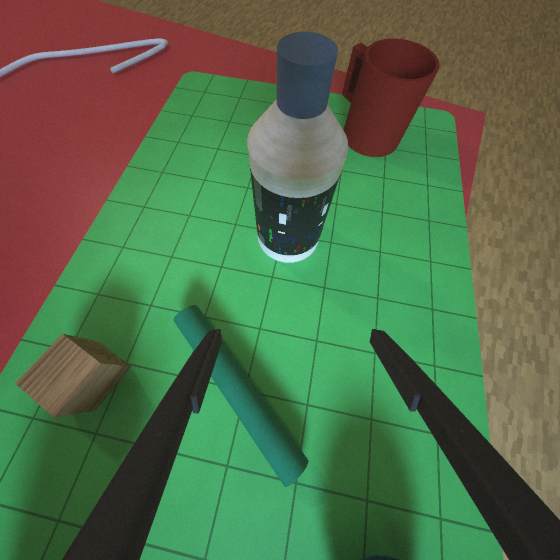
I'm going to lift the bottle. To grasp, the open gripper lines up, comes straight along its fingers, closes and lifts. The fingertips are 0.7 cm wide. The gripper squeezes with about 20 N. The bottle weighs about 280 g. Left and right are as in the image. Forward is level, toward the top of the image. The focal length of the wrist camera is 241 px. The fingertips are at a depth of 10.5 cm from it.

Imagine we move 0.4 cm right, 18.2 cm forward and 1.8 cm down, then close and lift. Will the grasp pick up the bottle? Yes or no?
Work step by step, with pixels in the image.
Open fingertips: (252, 106) and (334, 108)
Their height above the table: 9.3 cm
Way in: clear.
The fingers overlap it by 9.2 cm from their tips.
Width at the pads: 2.3 cm
Once gripped, the pads press on it head-on.
Weight: about 280 g
Center of mass: (292, 191)
The pads can hold that.
Answer: Yes
